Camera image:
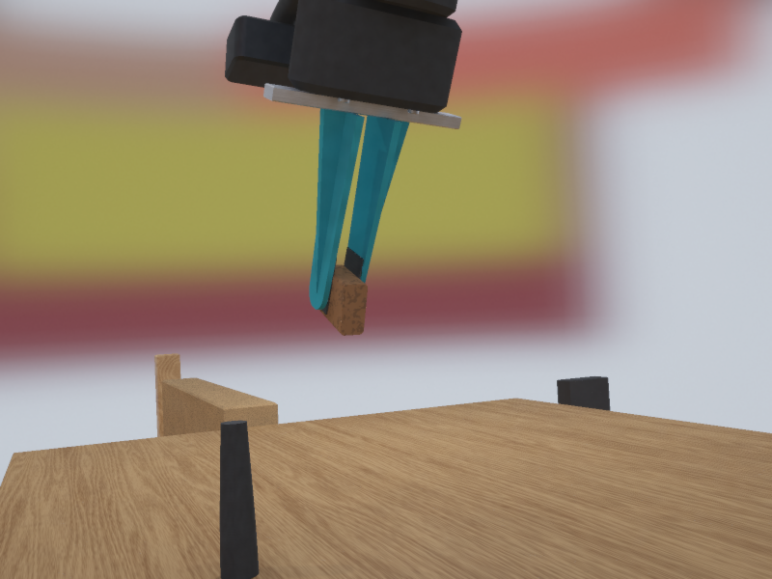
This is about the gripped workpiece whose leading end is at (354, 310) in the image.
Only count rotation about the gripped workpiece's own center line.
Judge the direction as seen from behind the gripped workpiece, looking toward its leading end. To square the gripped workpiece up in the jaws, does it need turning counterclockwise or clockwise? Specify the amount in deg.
4.4° counterclockwise
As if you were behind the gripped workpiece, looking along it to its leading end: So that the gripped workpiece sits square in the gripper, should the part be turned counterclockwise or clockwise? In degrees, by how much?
4.4° counterclockwise
